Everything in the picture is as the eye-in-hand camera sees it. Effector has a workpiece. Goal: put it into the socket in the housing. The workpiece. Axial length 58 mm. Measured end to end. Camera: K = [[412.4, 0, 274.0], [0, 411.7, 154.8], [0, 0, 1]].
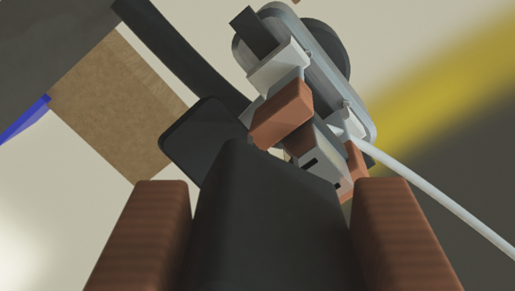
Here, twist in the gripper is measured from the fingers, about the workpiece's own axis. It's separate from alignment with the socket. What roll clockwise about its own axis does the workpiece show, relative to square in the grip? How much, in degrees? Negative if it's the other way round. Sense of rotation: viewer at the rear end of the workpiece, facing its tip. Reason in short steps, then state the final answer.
Across its tip, its midline runs from [242, 143] to [291, 166]
Square in the fingers, that would run from [239, 155] to [294, 154]
So it's rolled about 29° clockwise
Answer: 29

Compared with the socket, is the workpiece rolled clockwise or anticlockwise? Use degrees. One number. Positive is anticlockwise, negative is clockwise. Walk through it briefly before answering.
Across its tip, its midline runs from [242, 143] to [291, 166]
Matched to the socket, that would run from [248, 135] to [284, 173]
So it's rolled about 21° anticlockwise
Answer: 21

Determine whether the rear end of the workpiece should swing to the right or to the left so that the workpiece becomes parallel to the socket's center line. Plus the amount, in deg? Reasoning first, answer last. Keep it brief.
Tip at [267, 155]
30 mm back along its center line: [270, 226]
If it were straight, that would be at [267, 232]
The difference has a component of 3.9 px to the right
At about 5.23 px/mm, that's 3.9 / 5.23 = 0.7 mm
Its rear end leans asin(0.7 / 30) = 1° that way, so its tip points to the left
Answer: 1 degree left

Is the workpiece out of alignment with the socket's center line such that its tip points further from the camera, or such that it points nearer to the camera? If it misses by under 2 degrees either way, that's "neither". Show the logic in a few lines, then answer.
If it were straight, the workpiece would be seen about 30° from end-on
It's seen about 27° from end-on
Its rear end leans 30 - 27 = 3° nearer to the camera, so its tip points further from the camera
Answer: Further

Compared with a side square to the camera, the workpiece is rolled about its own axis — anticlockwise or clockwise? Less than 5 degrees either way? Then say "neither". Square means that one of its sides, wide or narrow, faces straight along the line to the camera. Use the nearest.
Clockwise

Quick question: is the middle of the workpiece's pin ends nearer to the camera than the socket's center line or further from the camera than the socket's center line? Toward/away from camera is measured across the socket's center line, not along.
Nearer

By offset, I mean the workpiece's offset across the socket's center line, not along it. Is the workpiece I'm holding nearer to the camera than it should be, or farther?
It's nearer than it should be.
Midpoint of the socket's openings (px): [319, 177]
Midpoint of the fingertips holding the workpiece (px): [271, 229]
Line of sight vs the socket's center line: 33 degrees
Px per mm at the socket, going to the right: 3.0
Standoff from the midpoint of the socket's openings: 23.4 mm
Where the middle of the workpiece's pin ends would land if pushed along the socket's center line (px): [266, 117]
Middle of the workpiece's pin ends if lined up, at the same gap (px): [329, 222]
